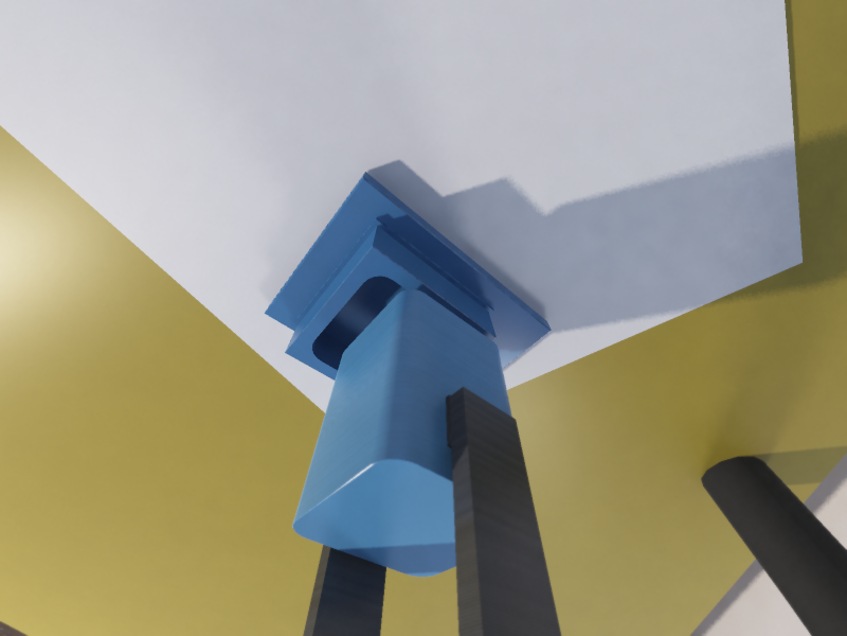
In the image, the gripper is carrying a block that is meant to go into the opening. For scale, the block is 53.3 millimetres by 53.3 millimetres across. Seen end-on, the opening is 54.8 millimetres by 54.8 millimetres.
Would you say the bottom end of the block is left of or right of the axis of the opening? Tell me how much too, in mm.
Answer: Right, 13.5 mm

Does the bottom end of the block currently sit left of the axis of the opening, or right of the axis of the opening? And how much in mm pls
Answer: Right, 13.5 mm

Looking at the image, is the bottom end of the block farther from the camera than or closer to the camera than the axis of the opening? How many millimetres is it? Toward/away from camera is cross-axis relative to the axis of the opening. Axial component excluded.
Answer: Farther, 0.1 mm

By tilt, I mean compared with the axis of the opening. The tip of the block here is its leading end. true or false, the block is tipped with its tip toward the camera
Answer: true

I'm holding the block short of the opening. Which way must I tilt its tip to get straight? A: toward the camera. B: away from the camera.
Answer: B

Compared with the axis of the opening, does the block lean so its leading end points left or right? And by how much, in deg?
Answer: Right, 2.4 degrees

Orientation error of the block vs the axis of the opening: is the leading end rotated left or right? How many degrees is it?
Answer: Right, 2.4 degrees
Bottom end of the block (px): (419, 355)
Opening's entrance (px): (389, 345)
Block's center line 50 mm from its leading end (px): (413, 457)
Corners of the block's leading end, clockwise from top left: (408, 281), (506, 350), (426, 411), (335, 359)
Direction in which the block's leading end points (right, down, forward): [0.04, -0.60, 0.80]
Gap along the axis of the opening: 6.1 mm
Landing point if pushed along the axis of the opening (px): (419, 346)
